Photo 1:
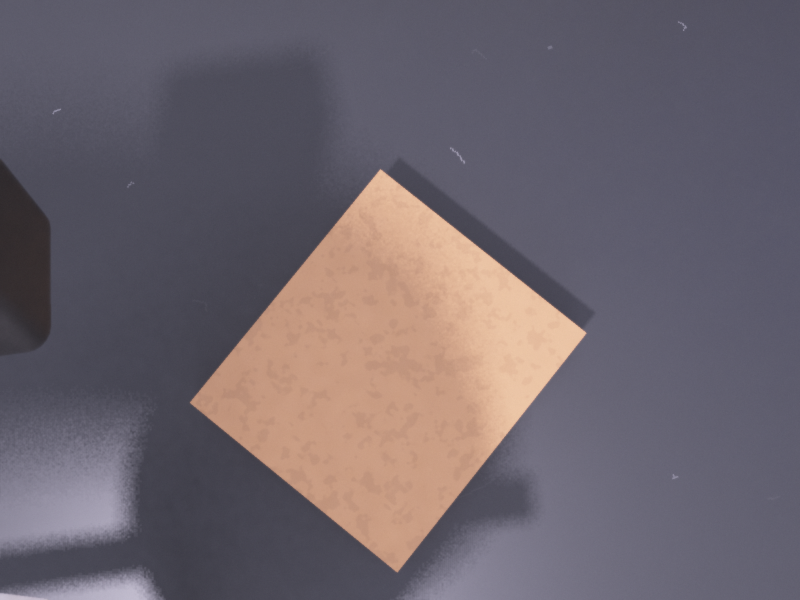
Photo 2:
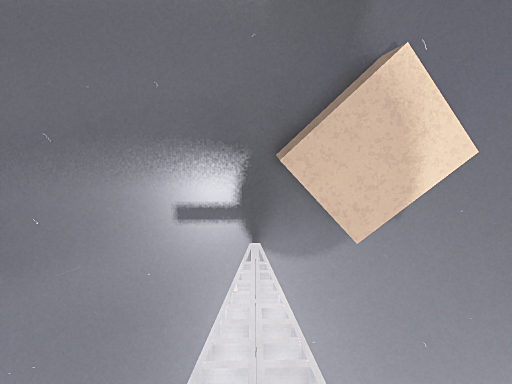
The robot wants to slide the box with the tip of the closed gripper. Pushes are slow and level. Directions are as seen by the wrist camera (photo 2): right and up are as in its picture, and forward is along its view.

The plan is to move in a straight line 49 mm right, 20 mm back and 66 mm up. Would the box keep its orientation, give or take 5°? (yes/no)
no

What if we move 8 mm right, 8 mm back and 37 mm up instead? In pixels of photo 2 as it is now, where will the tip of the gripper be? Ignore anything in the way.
[268, 195]

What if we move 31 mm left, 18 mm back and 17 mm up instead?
[202, 227]

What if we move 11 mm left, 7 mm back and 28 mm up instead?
[237, 208]

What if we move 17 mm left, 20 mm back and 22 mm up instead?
[226, 220]

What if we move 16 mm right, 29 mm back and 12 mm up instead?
[283, 241]
